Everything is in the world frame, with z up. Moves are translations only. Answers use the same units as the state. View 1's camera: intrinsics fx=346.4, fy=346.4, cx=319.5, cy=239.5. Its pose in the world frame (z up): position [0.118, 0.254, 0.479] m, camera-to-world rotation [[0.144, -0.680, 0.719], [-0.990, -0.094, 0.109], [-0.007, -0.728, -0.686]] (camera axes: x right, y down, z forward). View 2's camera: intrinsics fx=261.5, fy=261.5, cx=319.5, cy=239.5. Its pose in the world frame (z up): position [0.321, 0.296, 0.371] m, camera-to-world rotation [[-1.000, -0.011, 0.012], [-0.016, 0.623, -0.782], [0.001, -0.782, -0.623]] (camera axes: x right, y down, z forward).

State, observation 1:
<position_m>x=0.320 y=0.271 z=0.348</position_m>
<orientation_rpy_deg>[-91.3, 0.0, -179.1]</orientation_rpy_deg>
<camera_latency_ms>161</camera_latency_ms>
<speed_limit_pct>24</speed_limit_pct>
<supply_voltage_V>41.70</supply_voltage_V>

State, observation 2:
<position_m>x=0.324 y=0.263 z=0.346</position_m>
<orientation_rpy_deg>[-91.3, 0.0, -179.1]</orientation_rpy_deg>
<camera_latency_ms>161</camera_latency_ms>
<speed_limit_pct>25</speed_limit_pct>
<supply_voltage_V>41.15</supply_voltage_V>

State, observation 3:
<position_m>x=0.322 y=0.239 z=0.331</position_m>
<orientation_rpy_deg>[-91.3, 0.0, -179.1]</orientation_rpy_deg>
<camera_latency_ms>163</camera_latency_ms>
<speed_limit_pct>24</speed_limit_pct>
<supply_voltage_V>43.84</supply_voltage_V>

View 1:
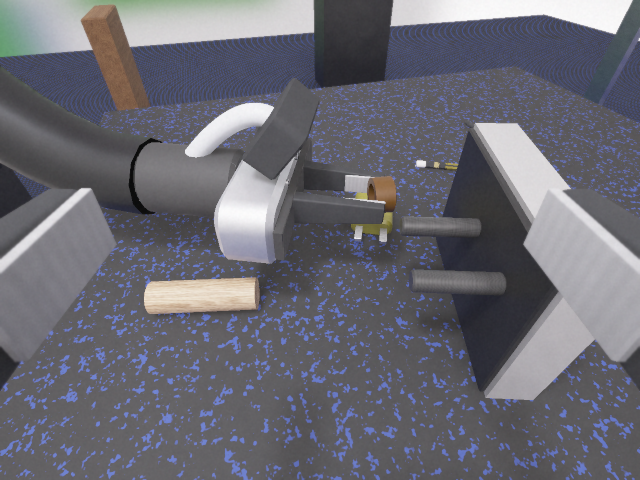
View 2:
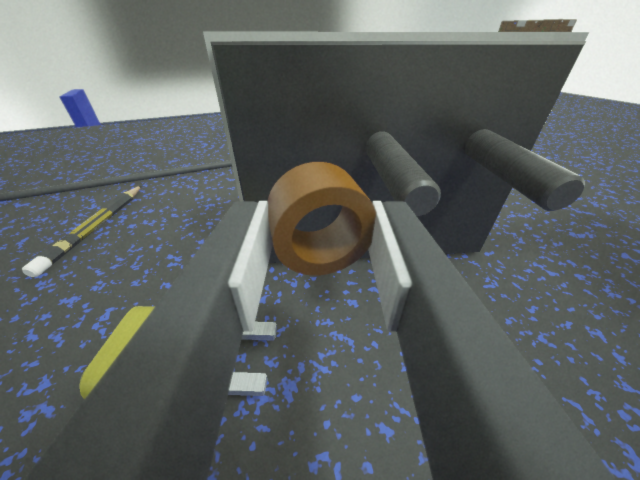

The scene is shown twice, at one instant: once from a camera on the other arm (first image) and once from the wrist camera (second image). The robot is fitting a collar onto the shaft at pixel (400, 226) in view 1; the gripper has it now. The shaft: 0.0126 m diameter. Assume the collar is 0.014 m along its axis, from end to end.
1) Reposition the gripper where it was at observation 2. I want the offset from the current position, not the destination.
x=0.002 y=0.024 z=0.015
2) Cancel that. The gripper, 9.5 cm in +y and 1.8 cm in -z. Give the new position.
x=0.322 y=0.334 z=0.313
